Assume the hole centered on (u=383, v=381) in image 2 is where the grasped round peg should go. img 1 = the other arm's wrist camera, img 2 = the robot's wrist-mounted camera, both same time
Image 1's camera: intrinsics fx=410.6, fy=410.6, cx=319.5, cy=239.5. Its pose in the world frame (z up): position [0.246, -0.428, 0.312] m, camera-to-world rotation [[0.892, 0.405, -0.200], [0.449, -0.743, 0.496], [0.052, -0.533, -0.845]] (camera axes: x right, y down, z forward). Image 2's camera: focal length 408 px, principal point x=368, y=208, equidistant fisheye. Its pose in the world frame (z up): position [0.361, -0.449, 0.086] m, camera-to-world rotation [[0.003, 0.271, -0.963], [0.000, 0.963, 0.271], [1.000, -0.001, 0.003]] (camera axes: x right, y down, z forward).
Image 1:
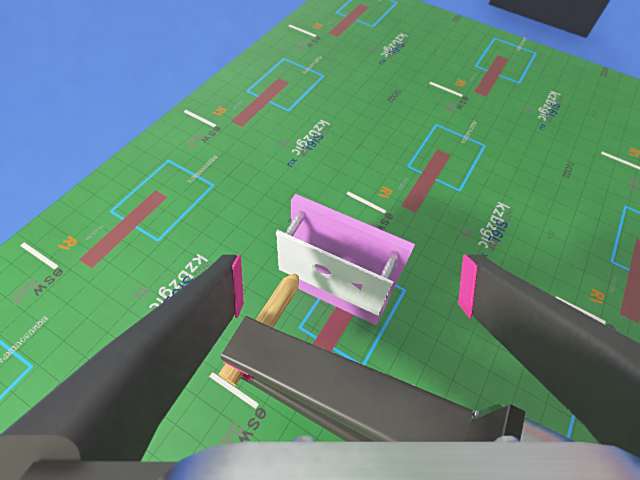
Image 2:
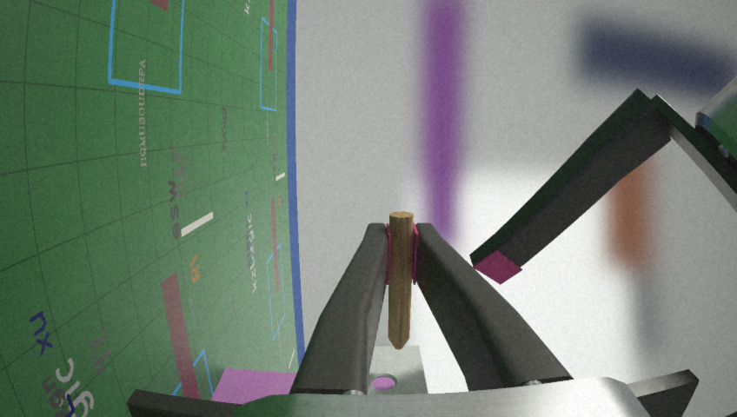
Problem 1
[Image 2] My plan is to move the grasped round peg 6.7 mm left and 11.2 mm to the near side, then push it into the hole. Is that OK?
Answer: Not yet. Tilt the grasped round peg's rear end 2.8° to the near side, pivoting on its tip. Then make that move, and slide it straight in.
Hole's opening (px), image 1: x=321, y=271
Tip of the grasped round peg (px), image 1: x=296, y=275
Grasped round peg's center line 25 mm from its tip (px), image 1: x=272, y=310
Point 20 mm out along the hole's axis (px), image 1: x=306, y=298
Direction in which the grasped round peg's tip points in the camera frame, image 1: [0.48, -0.73, 0.48]
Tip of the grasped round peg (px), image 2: x=398, y=347
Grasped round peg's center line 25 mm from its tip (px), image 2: x=399, y=302
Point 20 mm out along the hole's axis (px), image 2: x=384, y=349
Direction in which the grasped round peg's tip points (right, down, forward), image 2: [0.01, 0.97, 0.24]
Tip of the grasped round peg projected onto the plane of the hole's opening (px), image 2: x=397, y=368
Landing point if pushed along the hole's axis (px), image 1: x=306, y=257

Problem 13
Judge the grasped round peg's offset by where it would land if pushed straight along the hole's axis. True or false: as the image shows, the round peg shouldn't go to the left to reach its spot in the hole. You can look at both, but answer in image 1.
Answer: True

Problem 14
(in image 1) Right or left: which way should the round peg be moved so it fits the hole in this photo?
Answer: right
